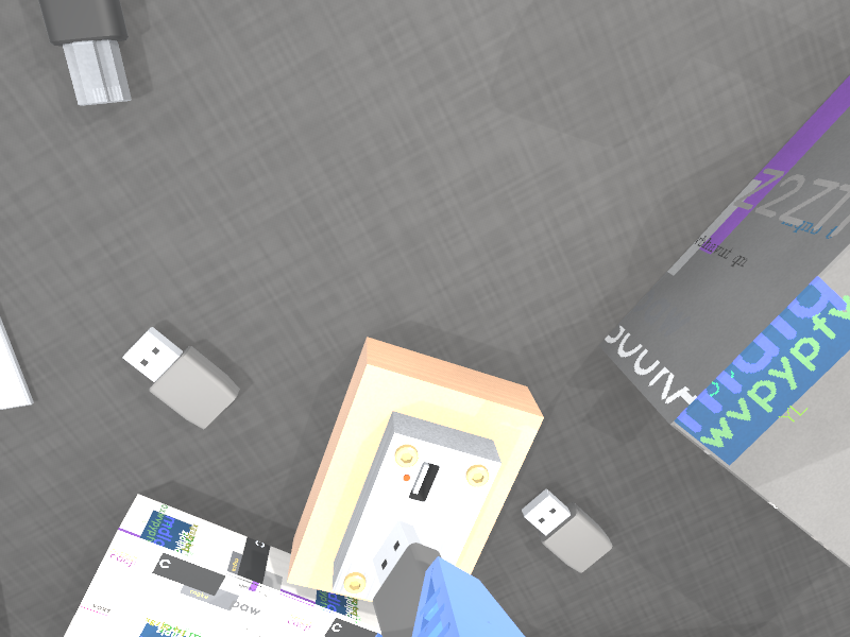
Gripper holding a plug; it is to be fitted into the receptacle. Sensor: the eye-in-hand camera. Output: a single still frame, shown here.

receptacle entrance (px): (424, 482)
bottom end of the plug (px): (392, 542)
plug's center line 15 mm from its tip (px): (409, 585)
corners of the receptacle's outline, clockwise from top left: (423, 461), (440, 466), (424, 502), (408, 497)
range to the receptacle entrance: 19.5 cm
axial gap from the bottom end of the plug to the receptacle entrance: 32.1 mm
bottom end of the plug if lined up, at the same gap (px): (435, 557)
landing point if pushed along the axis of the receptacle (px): (388, 468)

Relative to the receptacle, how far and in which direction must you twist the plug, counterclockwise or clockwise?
Twist it 13° counterclockwise.

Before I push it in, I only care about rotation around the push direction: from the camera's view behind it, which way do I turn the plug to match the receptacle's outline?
Counterclockwise

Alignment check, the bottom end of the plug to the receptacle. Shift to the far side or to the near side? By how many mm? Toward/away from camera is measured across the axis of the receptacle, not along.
5.8 mm to the far side

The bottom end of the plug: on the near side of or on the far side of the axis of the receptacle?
near side

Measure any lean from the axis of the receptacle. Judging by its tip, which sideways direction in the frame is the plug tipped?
Left

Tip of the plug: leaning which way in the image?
Left

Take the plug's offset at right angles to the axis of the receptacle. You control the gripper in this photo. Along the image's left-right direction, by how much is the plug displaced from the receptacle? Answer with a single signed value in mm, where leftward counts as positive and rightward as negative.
+9.8 mm

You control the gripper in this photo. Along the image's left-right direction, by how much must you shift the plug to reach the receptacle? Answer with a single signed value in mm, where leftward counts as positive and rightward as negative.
-9.8 mm
